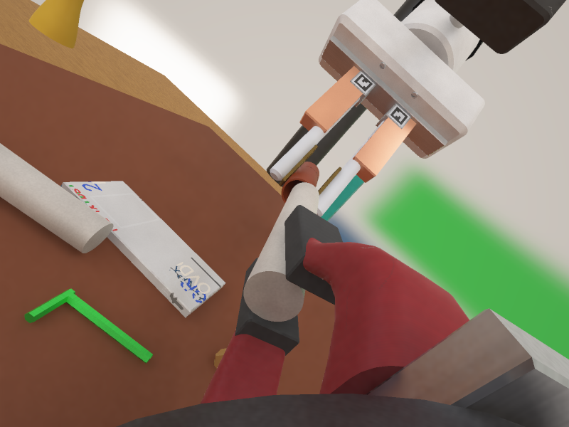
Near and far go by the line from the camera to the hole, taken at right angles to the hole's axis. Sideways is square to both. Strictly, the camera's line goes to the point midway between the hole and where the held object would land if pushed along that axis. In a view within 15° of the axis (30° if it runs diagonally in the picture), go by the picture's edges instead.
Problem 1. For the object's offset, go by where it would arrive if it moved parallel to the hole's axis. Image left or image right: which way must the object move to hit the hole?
Image left

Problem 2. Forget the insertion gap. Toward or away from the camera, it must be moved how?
Away from the camera

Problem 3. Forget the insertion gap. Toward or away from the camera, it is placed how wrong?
Too much toward the camera

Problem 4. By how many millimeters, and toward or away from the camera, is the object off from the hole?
2.7 mm toward the camera.
